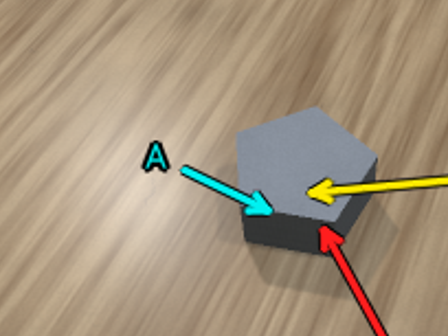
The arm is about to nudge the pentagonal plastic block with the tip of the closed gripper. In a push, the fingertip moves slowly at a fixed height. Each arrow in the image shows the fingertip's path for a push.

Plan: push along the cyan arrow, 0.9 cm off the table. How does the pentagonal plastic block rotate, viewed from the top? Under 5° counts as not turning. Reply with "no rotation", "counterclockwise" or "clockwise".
counterclockwise
